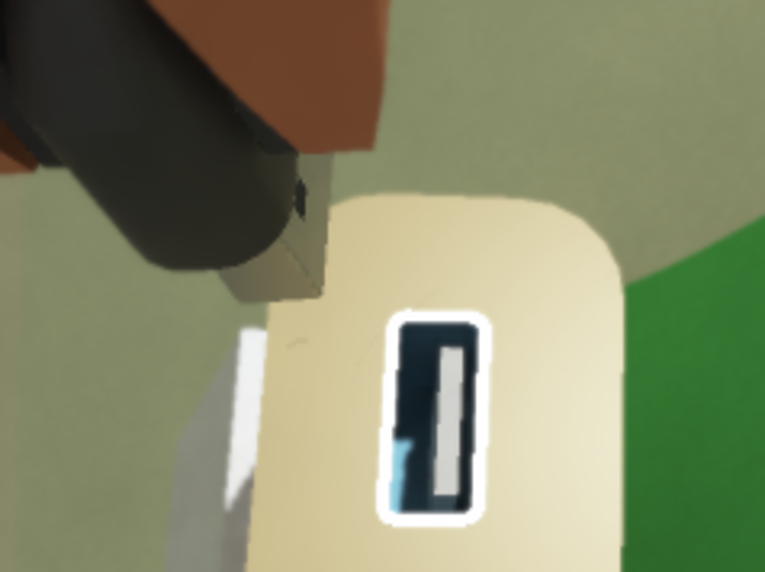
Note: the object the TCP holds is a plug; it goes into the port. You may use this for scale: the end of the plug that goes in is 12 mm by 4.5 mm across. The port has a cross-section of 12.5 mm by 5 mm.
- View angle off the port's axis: 19°
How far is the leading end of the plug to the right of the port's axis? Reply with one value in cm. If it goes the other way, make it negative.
-0.91
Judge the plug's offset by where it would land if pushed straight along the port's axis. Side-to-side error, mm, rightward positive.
-9.1 mm
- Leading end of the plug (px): (289,200)
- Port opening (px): (435,416)
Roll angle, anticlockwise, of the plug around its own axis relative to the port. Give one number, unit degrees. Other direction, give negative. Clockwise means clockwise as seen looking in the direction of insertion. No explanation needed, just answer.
0
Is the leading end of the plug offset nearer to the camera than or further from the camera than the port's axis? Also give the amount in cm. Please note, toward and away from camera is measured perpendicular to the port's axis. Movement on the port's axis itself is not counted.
0.44 cm further
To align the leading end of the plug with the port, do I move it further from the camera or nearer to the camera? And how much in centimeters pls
0.44 cm nearer
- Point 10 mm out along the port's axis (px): (444,359)
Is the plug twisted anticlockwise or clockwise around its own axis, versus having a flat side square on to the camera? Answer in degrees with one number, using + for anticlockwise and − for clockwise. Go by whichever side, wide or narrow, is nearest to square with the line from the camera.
-32
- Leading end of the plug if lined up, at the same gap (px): (457,284)
